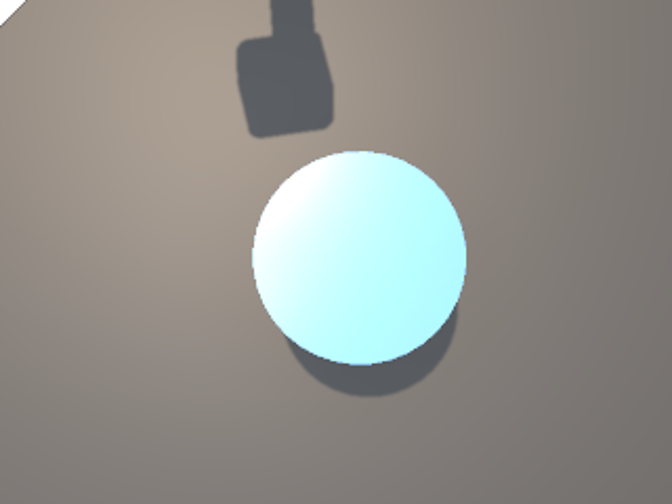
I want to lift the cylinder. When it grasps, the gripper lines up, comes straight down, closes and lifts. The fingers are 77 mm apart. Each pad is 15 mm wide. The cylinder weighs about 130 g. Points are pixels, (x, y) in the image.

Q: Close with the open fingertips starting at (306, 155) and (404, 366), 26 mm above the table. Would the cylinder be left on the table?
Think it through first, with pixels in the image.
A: Way in: clear.
The fingers overlap it by 17 mm from their tips.
Width at the pads: 64 mm
Once gripped, the pads press on it head-on.
Weight: about 130 g
Center of mass: (353, 262), 1 mm horizontally from the middle of where it's gripped
The pads can hold that.
Answer: No
